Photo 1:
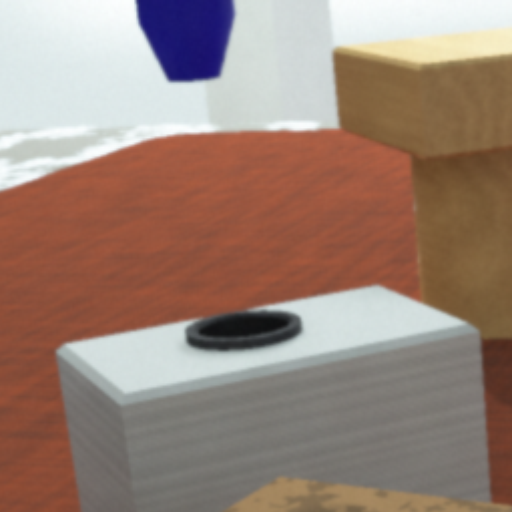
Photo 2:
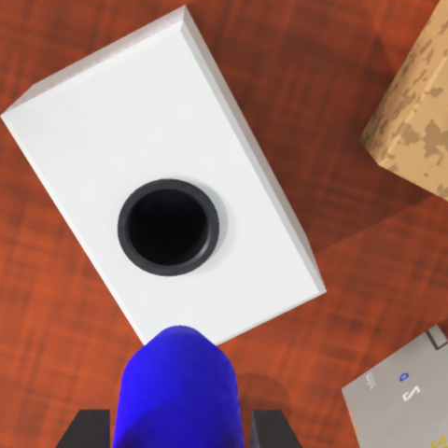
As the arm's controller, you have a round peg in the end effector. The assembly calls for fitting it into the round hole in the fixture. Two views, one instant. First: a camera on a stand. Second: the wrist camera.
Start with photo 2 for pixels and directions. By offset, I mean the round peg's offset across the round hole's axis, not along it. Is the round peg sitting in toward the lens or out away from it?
out

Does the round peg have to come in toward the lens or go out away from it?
in

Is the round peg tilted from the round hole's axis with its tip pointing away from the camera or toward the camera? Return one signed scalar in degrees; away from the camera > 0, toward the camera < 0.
0.0

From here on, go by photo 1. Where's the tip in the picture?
(194, 78)

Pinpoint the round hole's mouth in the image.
(243, 324)

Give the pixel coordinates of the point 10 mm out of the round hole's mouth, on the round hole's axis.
(235, 261)

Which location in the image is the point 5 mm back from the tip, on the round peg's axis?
(189, 42)

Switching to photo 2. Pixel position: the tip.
(179, 351)

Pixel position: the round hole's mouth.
(168, 230)

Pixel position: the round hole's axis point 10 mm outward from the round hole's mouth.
(166, 252)

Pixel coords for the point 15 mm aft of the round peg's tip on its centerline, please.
(178, 418)

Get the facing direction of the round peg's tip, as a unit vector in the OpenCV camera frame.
[-0.08, -0.29, 0.95]

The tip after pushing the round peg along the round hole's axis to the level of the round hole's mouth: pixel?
(183, 243)

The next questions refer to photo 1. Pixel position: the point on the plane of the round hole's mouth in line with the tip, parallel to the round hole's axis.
(224, 330)

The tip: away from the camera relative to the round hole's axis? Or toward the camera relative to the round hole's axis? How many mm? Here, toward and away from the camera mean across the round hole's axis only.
toward, 2.2 mm

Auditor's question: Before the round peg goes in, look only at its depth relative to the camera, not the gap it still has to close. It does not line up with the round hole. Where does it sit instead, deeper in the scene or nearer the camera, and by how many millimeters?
Nearer the camera, 2.2 mm
